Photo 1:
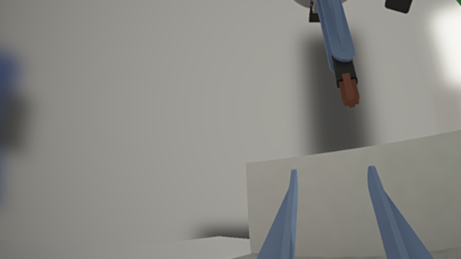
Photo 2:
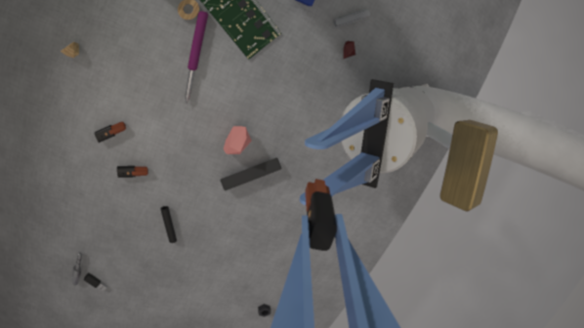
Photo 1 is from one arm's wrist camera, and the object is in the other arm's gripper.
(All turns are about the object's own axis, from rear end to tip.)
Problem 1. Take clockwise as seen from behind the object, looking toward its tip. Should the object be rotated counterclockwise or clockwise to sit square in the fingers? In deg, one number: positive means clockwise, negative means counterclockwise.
-16
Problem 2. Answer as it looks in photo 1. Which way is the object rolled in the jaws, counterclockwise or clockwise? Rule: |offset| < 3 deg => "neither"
Counterclockwise
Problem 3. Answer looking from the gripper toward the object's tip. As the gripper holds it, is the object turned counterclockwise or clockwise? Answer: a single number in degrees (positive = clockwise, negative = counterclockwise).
16
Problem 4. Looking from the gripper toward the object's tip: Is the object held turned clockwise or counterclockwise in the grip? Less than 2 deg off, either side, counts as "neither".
Clockwise
